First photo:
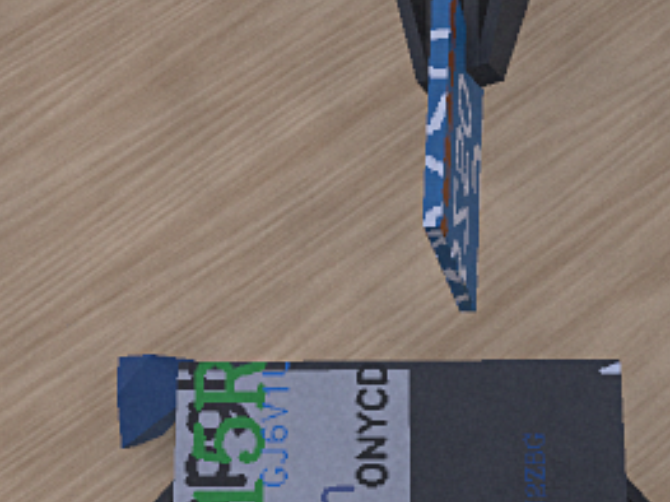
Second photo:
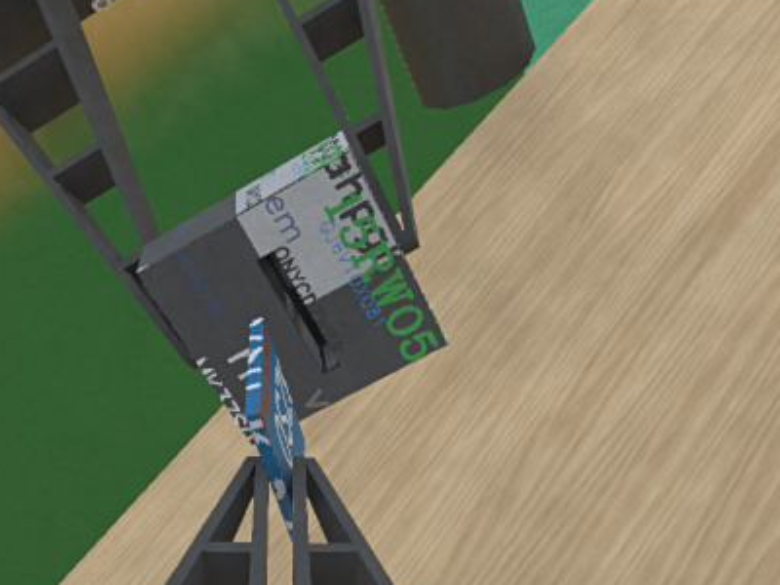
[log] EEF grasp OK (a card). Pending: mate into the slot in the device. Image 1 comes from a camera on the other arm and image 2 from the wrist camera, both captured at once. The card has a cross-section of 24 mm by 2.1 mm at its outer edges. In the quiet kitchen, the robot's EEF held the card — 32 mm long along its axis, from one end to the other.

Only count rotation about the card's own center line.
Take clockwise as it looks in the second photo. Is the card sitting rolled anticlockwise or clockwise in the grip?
anticlockwise
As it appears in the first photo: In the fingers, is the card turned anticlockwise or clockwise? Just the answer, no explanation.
clockwise
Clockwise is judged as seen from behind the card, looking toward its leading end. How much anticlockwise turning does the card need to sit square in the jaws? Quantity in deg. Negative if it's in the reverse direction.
-17
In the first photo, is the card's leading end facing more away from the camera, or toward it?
toward
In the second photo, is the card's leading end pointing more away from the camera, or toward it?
away
